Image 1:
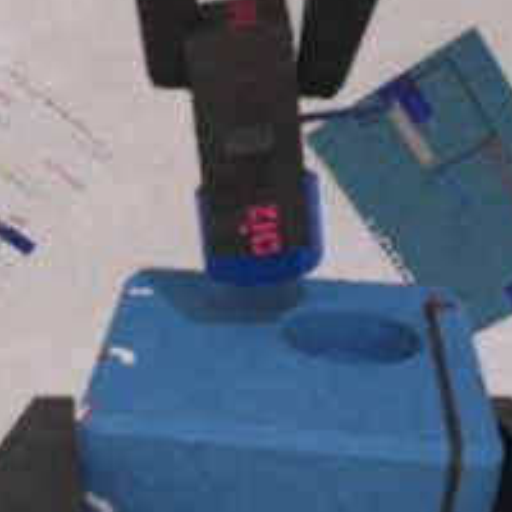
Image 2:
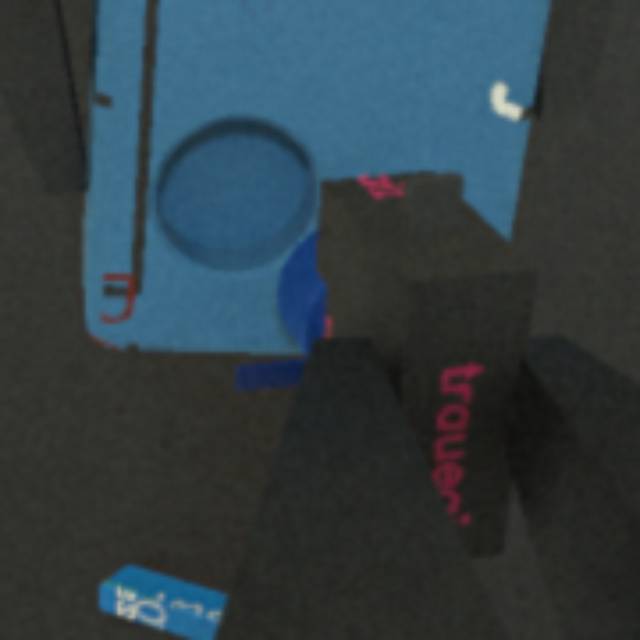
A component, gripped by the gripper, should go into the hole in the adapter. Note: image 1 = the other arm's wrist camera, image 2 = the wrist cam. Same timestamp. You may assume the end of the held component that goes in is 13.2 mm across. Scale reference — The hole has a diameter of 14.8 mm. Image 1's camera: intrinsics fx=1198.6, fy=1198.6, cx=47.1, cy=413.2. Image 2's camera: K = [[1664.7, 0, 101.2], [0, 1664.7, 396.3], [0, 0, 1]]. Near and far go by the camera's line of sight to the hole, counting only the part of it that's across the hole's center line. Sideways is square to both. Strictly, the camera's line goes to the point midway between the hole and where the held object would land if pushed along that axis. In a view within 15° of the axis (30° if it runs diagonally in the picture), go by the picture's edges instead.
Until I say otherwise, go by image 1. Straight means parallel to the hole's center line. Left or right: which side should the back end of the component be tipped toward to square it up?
Right
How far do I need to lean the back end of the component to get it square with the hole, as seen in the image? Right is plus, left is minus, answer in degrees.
10°
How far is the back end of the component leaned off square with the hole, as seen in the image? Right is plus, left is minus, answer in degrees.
-10°
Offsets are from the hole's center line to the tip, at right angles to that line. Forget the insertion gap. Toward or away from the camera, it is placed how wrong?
Too far away from the camera
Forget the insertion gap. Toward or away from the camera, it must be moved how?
Toward the camera
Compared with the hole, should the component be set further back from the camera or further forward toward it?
Further forward
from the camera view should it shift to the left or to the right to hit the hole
to the right
